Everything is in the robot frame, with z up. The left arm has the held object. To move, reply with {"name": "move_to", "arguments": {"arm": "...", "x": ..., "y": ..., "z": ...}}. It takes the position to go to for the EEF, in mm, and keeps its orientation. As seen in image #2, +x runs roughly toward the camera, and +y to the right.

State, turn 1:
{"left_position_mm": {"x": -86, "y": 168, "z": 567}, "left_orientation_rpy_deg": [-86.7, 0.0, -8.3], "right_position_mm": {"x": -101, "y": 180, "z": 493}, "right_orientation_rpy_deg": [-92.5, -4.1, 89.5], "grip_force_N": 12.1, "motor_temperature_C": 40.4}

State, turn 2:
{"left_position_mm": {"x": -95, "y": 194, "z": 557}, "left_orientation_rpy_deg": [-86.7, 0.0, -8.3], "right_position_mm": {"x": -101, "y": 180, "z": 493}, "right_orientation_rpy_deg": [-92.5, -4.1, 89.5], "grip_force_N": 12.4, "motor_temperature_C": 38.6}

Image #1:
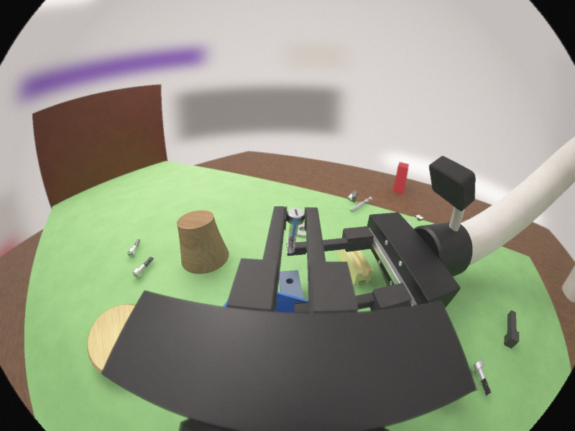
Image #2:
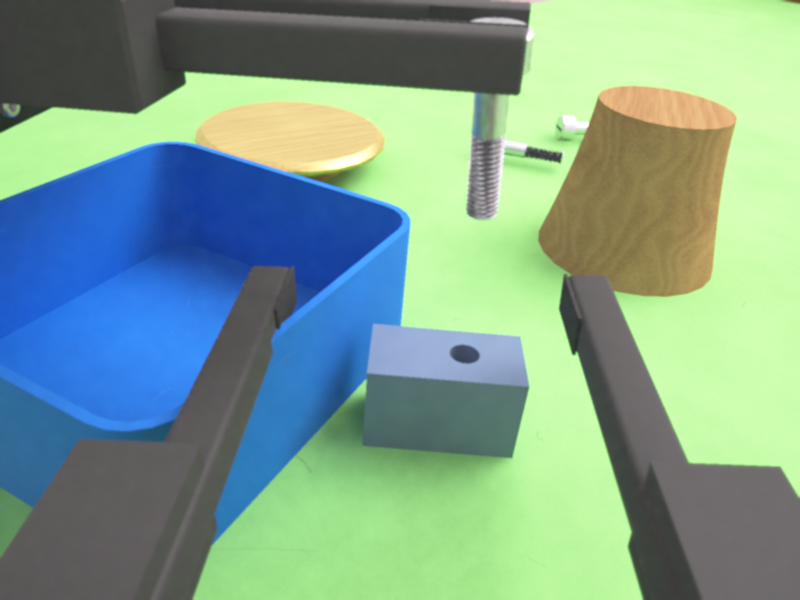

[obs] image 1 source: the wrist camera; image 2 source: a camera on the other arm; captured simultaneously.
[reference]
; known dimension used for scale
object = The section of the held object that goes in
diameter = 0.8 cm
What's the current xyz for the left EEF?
{"x": -95, "y": 194, "z": 557}
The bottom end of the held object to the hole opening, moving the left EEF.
{"name": "move_to", "arguments": {"arm": "left", "x": -95, "y": 195, "z": 513}}
